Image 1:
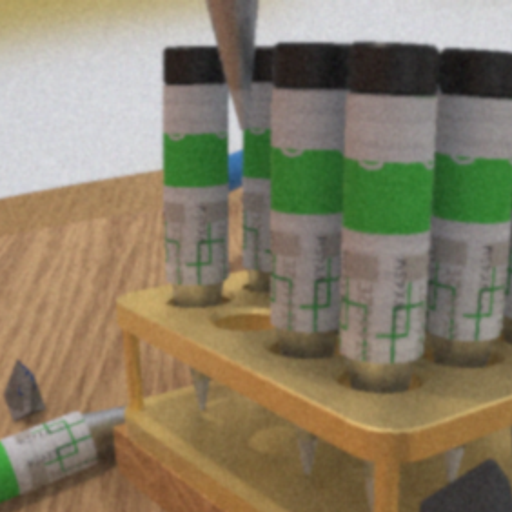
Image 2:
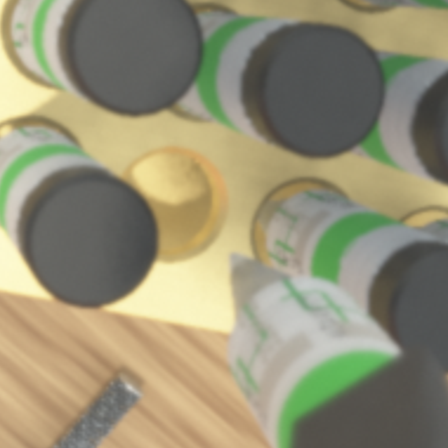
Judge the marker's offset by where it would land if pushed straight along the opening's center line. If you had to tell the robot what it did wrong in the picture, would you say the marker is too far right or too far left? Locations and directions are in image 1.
I'd say it's too far left.
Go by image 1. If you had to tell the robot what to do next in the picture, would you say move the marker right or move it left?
I'd say move it right.
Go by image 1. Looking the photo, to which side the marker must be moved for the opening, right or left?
Right
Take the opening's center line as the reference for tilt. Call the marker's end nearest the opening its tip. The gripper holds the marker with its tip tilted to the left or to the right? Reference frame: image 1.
The tip is tilted to the right.
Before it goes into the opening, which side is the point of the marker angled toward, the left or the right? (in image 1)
It's angled toward the right.
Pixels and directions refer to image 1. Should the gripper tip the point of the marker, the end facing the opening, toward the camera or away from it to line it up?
Toward the camera
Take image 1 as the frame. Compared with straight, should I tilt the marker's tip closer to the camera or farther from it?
Closer to the camera.
